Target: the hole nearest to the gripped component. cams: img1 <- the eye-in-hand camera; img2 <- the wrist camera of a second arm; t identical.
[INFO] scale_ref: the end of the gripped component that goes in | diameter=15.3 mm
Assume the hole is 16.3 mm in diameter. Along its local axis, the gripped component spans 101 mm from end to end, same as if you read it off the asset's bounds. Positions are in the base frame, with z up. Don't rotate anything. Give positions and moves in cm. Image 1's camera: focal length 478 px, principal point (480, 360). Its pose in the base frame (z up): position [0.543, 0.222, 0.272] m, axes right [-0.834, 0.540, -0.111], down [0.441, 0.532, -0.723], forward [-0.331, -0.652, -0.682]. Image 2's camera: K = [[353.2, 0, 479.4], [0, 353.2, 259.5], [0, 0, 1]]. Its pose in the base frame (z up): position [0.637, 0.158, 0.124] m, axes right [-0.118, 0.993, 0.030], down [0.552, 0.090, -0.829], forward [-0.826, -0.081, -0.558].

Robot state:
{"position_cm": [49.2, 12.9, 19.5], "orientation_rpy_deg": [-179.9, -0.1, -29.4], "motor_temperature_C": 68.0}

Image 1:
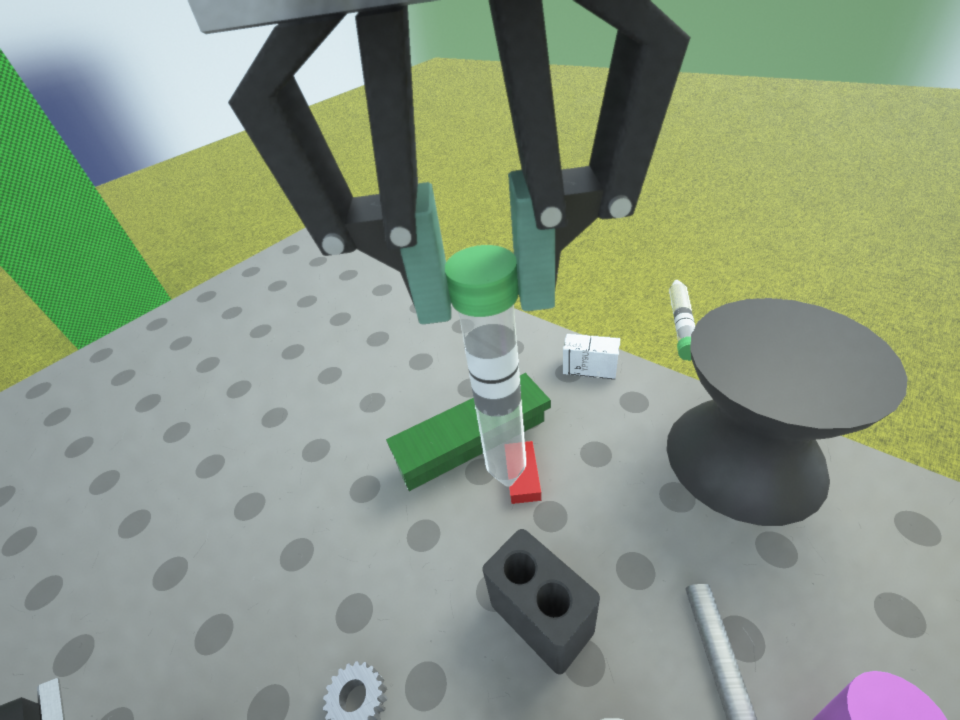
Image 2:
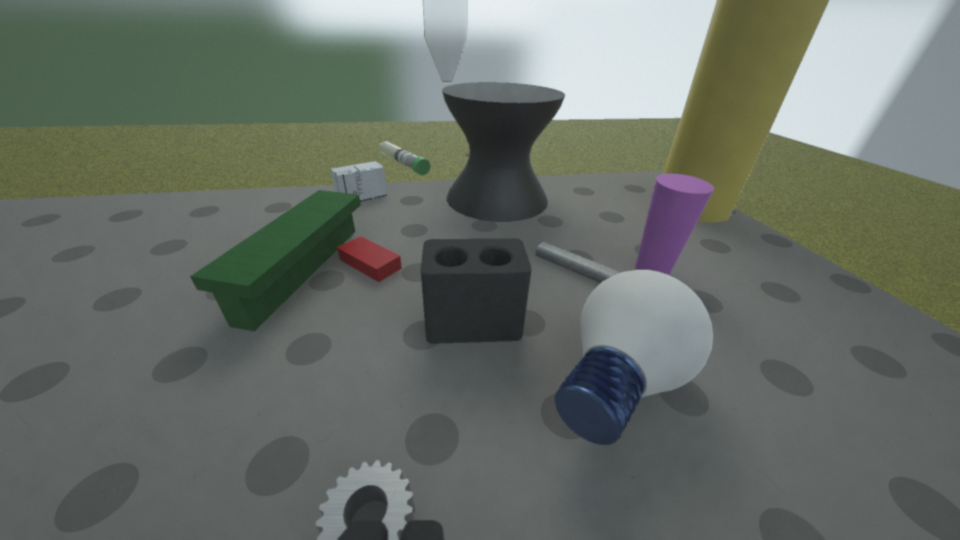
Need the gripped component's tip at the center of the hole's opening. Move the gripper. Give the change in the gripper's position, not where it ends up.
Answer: [0.0, 0.0, -7.9]
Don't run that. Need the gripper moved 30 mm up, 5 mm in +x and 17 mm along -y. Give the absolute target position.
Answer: [49.7, 11.2, 22.5]
